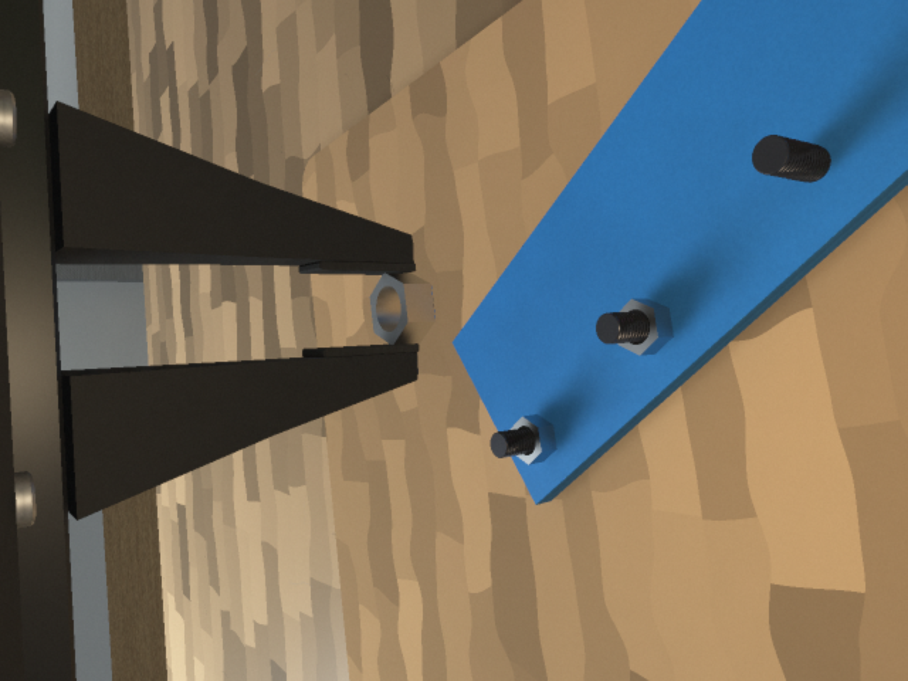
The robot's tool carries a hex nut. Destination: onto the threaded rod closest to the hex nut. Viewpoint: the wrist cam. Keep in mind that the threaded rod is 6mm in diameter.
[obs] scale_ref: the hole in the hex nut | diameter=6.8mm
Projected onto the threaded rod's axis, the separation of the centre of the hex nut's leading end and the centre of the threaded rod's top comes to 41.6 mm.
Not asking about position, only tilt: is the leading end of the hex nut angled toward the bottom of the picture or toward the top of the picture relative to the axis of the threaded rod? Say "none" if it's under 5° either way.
none
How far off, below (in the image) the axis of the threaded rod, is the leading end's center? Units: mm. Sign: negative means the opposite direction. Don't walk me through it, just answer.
-4
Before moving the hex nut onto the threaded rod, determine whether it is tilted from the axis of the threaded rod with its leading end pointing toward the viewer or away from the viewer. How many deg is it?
0°
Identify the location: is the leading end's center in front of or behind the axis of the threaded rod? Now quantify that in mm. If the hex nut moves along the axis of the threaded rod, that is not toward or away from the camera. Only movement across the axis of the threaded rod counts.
1 mm behind
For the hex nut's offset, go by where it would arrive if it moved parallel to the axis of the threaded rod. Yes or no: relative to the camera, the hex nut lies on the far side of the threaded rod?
Yes
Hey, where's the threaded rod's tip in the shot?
(607, 328)
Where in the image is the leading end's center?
(416, 308)
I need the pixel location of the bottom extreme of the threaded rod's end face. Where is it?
(607, 344)
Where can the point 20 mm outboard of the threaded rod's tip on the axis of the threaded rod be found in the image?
(528, 332)
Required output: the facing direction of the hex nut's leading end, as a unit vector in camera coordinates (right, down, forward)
[0.79, -0.04, 0.61]
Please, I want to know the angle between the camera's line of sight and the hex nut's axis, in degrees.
56
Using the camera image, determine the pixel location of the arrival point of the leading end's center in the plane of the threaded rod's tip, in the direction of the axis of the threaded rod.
(600, 305)
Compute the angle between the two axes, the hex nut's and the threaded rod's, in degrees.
0
